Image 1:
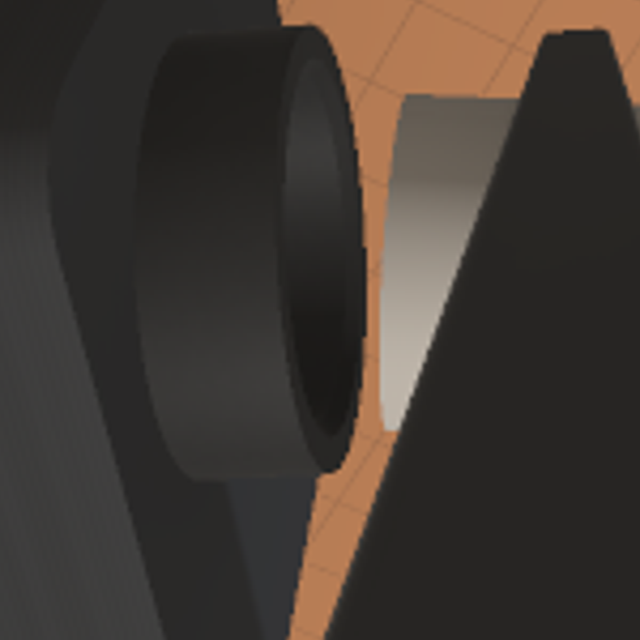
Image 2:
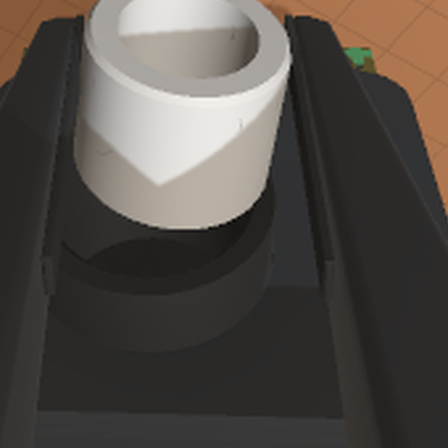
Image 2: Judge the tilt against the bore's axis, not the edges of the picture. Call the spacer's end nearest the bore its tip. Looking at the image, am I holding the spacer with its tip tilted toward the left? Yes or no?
Yes
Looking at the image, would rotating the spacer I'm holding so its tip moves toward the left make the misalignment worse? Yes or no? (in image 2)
Yes
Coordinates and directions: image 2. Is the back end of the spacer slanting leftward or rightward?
It slants rightward.
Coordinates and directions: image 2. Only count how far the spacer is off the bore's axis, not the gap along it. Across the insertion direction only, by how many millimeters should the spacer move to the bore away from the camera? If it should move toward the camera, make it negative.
-1.4 mm
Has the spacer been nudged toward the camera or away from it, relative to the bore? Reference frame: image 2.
Away from it
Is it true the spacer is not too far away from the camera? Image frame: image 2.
No
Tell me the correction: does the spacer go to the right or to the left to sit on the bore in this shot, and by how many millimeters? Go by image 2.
To the left, 2.8 millimeters
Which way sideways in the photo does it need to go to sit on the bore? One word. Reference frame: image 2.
left
